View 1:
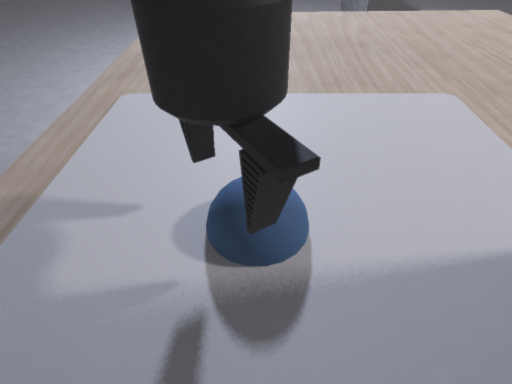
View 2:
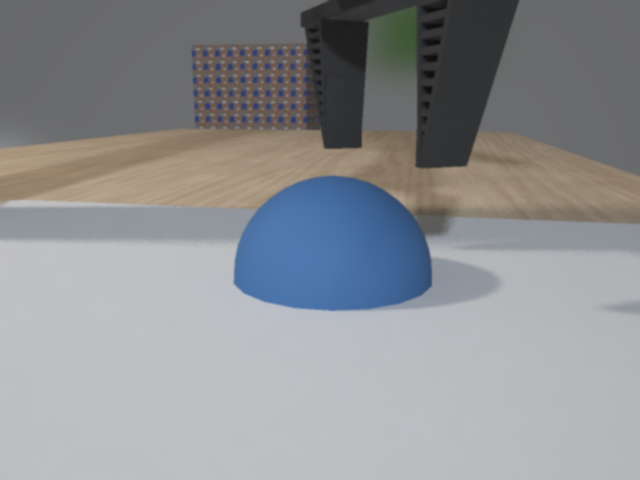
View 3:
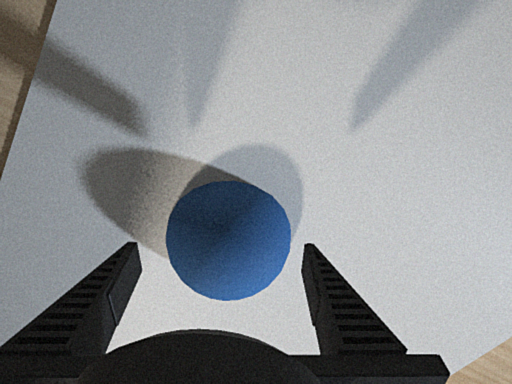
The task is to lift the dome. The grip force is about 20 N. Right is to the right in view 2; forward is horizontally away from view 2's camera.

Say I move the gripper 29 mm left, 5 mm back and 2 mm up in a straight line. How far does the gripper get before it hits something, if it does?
All the way
